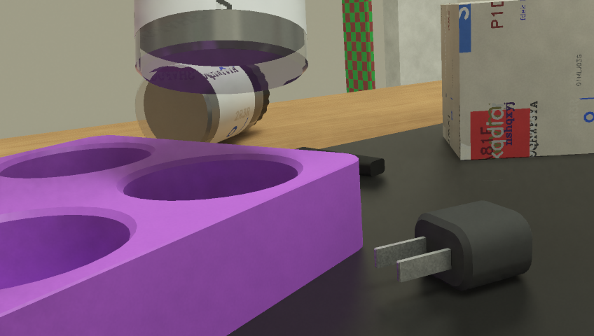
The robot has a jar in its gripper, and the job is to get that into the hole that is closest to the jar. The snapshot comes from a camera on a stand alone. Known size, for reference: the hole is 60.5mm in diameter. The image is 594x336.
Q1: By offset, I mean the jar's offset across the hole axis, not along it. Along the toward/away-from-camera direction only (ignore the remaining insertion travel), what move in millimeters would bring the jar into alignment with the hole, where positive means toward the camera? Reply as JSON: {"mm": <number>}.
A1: {"mm": 3}

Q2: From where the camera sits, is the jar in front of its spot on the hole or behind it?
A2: behind

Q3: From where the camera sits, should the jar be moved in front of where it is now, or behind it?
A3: in front

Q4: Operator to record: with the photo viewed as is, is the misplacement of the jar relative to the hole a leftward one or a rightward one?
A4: Rightward

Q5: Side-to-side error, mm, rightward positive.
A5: 8 mm

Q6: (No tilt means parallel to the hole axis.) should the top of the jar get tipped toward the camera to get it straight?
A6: yes

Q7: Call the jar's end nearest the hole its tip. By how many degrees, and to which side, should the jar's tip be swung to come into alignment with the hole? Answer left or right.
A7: 4 degrees, right

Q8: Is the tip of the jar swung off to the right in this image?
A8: No.
